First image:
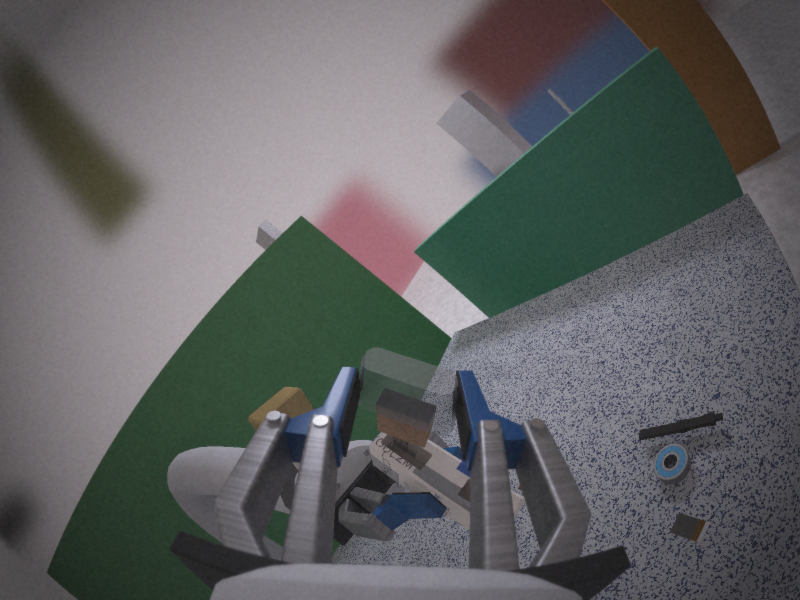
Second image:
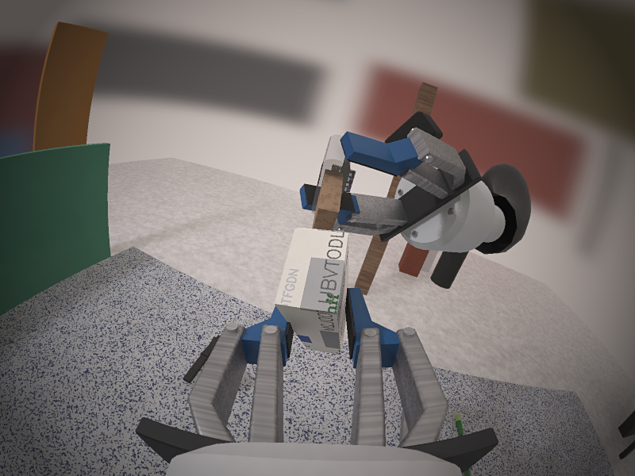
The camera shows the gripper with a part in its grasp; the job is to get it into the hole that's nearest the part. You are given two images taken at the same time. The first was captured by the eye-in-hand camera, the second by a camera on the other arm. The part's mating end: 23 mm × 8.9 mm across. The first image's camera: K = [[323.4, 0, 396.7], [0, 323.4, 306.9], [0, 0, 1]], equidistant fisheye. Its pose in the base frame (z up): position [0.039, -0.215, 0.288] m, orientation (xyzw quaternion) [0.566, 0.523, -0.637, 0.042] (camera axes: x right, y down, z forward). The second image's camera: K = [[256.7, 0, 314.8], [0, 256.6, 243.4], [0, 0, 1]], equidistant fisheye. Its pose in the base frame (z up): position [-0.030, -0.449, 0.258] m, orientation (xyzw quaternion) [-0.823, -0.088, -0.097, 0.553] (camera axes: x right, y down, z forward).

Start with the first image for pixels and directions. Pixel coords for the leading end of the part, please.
[404, 431]
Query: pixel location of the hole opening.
[406, 448]
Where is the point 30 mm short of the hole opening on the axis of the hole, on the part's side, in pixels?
[407, 422]
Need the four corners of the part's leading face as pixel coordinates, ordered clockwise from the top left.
[386, 416], [429, 432], [423, 447], [379, 431]
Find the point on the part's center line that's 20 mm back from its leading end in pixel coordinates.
[405, 410]
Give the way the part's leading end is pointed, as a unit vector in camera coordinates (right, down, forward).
[-0.01, 0.75, 0.67]
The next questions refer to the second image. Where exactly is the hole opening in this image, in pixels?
[327, 249]
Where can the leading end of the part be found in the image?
[323, 225]
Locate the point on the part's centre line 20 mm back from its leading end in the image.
[328, 194]
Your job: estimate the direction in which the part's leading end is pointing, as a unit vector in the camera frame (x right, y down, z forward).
[-0.15, 0.83, -0.54]
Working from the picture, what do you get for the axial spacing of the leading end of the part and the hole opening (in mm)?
9.9
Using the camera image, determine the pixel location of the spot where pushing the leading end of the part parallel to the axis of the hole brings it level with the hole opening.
[319, 244]
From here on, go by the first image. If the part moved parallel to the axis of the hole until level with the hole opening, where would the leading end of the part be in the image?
[404, 440]
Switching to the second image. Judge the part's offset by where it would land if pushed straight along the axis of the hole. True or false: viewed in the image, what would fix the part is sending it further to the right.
True
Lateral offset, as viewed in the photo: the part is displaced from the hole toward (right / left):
Left
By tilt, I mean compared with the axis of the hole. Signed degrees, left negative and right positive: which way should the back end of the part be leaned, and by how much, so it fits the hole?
+2.1°
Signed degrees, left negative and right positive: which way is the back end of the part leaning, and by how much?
-2.1°
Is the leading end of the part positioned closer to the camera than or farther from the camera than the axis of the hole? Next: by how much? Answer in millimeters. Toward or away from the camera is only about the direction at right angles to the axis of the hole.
3.1 mm closer
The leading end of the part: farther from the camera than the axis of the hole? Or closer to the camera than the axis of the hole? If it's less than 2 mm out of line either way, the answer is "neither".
Closer
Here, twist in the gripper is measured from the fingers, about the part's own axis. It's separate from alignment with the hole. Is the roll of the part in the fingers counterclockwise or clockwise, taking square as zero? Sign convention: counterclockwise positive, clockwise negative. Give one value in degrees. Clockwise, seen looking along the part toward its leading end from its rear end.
-20.2
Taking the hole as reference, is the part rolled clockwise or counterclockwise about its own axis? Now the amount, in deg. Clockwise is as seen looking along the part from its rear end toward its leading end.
15.5° counterclockwise
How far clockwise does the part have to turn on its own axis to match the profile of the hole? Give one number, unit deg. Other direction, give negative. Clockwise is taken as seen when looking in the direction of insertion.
15.5
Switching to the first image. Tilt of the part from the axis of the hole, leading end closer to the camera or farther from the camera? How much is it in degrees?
1.8° closer
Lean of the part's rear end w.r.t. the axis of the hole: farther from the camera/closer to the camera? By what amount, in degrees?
1.8° farther
